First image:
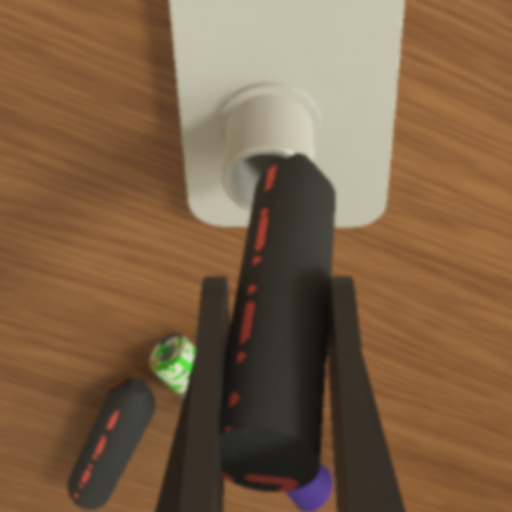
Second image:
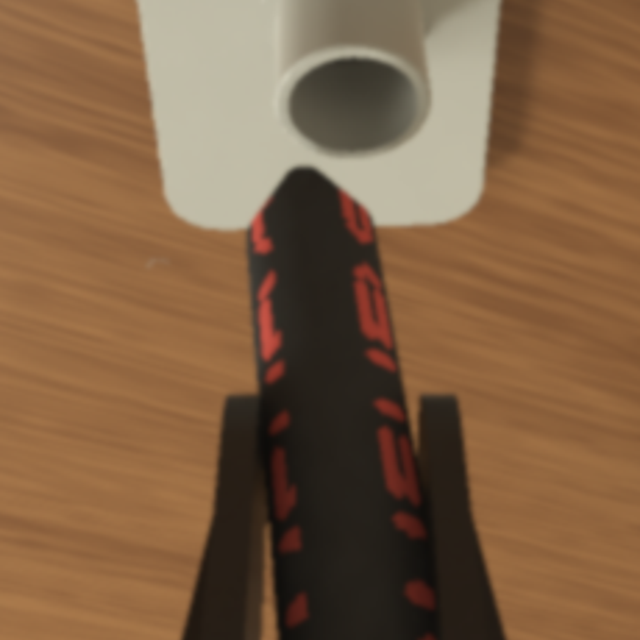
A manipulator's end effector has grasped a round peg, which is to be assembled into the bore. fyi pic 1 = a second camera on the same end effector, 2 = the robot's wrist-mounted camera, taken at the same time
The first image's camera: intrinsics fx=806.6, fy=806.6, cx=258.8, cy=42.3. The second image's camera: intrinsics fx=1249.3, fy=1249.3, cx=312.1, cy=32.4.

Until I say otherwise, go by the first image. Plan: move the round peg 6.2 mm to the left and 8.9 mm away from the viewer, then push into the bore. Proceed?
No. Swing the round peg's back end 5° to the right, pivoting on its tip. Then make that move, and push it straight in.
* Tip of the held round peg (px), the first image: (299,162)
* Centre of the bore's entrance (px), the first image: (267,182)
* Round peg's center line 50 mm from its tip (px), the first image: (271,391)
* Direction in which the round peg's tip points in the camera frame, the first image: [0.12, -0.54, 0.83]
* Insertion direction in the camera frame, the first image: [0.03, -0.55, 0.84]
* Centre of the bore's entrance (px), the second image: (353,105)
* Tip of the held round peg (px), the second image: (303,178)
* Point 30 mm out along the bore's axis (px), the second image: (364,304)
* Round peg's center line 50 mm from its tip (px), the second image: (353,568)
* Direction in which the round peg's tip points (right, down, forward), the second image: [-0.10, -0.64, 0.76]
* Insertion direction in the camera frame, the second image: [-0.01, -0.64, 0.77]
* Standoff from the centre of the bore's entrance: 3.6 mm
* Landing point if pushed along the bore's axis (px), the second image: (302,158)
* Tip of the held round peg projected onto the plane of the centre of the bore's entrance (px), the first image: (299,150)
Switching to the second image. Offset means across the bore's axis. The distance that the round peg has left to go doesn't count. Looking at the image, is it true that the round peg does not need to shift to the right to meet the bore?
No
